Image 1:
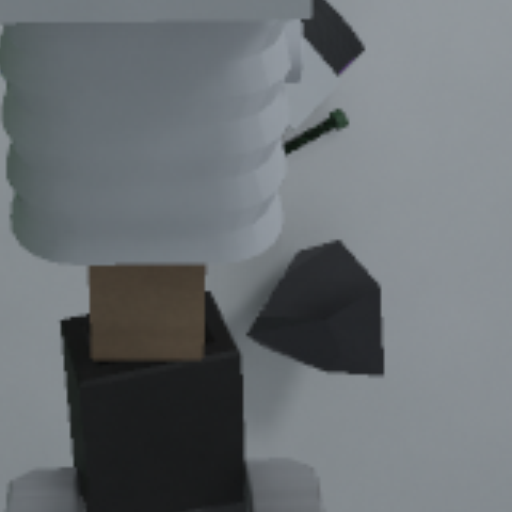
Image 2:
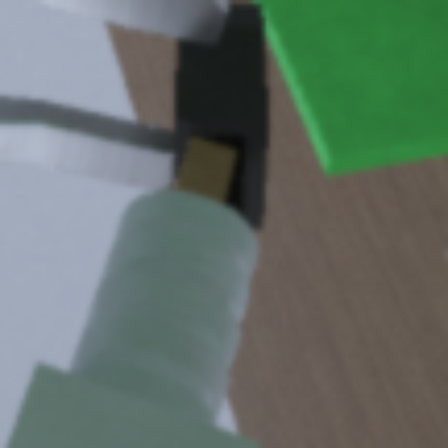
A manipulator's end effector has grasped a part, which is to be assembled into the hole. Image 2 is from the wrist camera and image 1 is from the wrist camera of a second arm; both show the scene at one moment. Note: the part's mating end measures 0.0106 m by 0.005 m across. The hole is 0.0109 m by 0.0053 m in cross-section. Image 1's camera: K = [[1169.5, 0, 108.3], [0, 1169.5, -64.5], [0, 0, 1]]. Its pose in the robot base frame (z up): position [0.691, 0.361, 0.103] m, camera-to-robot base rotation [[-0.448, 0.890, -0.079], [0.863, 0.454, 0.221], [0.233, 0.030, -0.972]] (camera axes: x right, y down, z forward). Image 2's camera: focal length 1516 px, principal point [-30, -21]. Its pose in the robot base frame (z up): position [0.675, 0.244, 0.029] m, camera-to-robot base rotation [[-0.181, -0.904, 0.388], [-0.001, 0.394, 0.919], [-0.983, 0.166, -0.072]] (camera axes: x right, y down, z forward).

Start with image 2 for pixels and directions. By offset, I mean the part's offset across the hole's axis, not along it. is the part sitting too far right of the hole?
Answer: no
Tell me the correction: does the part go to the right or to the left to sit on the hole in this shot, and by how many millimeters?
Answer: To the right, 1.9 millimeters
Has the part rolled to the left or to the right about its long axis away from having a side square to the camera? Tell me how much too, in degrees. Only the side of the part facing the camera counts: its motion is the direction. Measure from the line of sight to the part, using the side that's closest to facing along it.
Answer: Right, 3 deg
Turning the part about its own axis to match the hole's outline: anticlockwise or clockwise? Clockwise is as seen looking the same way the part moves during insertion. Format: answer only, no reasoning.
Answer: Anticlockwise
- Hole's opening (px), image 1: [147, 333]
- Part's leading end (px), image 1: [147, 340]
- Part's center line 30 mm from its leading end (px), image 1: [144, 90]
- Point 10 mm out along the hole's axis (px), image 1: [142, 247]
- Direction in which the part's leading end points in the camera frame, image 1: [0.02, 0.87, 0.48]
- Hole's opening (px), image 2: [219, 176]
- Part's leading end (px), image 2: [202, 177]
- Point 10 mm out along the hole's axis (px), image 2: [220, 237]
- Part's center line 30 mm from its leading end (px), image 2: [146, 375]
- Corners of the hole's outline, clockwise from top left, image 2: [196, 137], [245, 138], [241, 215], [194, 213]
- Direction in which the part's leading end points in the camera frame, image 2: [0.30, -0.53, 0.80]
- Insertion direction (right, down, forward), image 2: [0.13, -0.53, 0.84]
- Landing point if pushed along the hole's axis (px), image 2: [202, 172]
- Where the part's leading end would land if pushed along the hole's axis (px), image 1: [147, 347]
